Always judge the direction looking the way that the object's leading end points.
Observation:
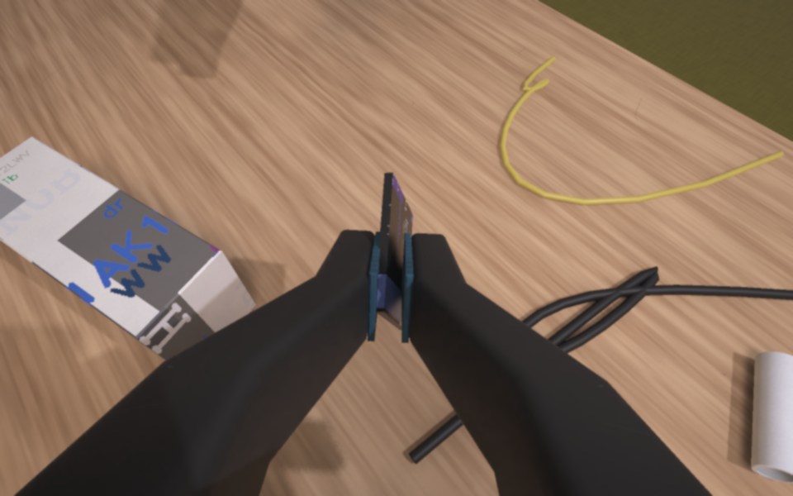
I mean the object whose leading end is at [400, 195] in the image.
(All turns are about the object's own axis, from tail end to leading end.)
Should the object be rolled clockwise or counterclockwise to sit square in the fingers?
clockwise
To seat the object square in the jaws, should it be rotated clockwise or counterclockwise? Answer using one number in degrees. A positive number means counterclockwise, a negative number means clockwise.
-14
